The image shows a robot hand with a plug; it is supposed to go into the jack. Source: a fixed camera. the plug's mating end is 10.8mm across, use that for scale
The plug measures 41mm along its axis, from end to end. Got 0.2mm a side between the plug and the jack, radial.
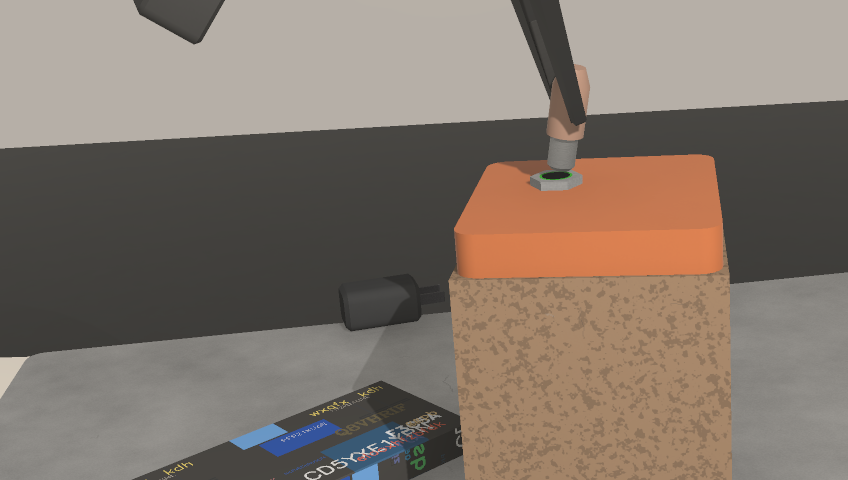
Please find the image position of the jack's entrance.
(555, 175)

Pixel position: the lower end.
(560, 168)

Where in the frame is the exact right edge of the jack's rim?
(570, 174)

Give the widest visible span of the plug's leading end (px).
19 px

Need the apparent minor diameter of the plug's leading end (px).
6 px

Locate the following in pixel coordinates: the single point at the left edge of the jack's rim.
(541, 176)

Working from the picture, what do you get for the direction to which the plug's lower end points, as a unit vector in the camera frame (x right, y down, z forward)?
[-0.08, 0.92, 0.38]

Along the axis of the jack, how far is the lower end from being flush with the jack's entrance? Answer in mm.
3.7 mm

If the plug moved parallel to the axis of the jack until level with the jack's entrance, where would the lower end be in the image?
(560, 177)

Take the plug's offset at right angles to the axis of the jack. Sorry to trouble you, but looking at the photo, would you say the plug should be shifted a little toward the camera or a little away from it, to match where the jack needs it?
away

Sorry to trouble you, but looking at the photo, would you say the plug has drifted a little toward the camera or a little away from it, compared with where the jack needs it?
toward

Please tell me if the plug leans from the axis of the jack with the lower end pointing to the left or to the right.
Left

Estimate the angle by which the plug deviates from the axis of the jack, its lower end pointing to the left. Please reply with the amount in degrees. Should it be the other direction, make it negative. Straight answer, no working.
9.9
